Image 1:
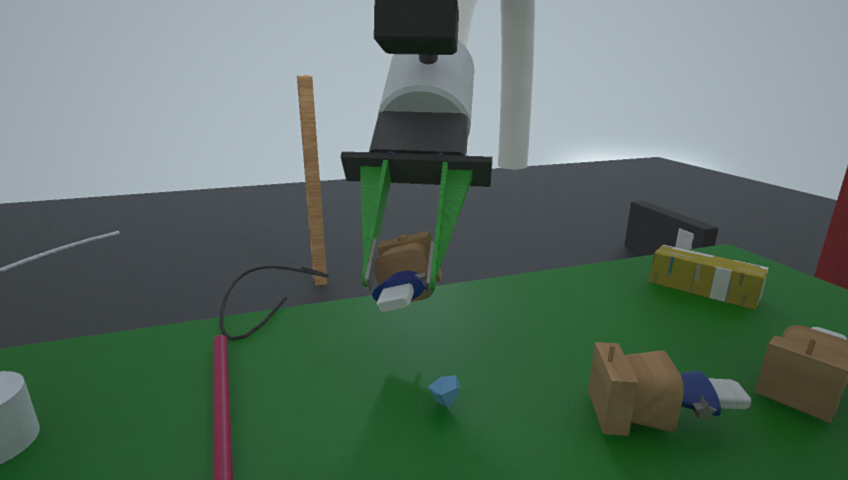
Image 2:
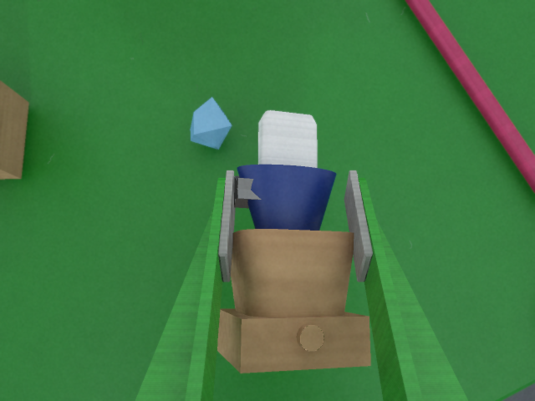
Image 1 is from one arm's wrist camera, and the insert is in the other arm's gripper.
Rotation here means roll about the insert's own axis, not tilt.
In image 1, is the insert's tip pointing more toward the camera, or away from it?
Toward
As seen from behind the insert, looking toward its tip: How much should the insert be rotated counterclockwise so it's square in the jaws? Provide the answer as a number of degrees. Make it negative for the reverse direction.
+17
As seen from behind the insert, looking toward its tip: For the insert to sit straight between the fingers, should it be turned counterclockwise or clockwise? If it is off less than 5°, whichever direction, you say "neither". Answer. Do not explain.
Counterclockwise
